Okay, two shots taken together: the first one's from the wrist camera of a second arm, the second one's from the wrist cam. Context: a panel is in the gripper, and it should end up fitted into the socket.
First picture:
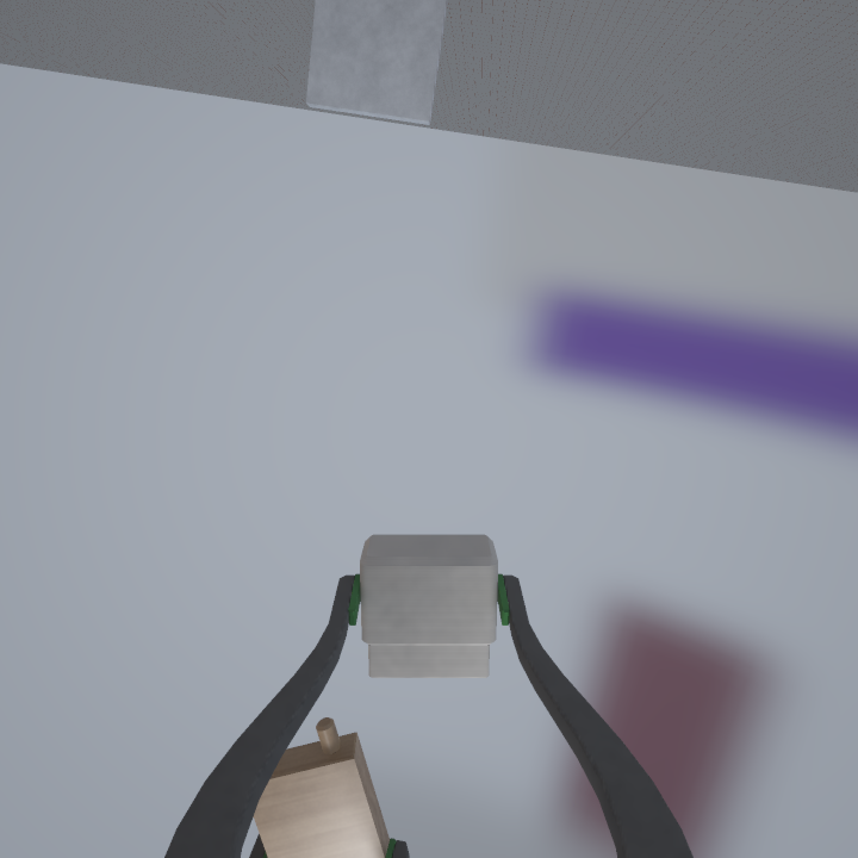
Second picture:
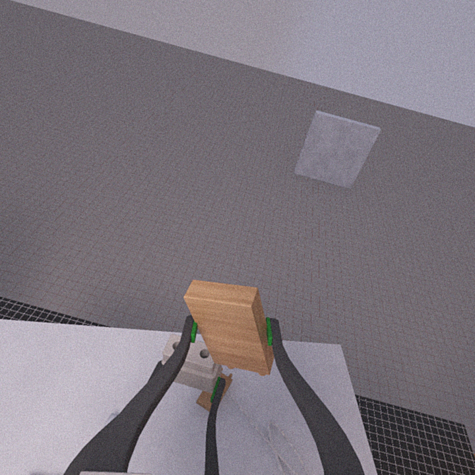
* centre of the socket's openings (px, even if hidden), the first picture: [429, 662]
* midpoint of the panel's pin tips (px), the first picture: [292, 730]
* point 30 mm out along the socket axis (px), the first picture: [429, 764]
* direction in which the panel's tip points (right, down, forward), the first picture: [-0.23, -0.95, -0.20]
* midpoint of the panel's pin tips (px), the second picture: [247, 368]
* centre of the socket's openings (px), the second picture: [190, 349]
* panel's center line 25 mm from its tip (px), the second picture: [237, 340]
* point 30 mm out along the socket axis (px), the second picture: [187, 319]
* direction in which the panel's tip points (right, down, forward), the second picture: [0.19, 0.75, 0.63]
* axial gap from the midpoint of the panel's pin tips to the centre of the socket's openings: 13.2 mm
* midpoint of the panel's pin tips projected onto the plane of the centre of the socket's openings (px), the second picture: [245, 380]
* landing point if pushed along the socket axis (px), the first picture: [289, 682]

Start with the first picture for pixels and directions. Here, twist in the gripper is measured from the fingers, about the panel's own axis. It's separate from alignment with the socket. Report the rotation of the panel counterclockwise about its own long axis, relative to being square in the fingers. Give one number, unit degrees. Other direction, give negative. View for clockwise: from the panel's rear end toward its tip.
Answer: -17

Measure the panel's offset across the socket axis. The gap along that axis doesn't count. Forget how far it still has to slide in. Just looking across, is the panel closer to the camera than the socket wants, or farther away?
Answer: closer

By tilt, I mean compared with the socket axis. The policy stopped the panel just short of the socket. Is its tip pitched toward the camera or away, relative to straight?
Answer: Its tip is pitched away from the camera.

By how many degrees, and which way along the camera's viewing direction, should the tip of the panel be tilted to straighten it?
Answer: 2° toward the camera

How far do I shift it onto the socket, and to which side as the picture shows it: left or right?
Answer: 34.2 mm to the right

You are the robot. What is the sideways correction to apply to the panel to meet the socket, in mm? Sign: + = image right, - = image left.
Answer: +34.2 mm

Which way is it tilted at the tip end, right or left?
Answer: left

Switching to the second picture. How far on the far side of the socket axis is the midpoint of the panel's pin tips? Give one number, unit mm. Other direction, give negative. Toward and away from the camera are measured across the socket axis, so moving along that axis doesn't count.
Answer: -18.2
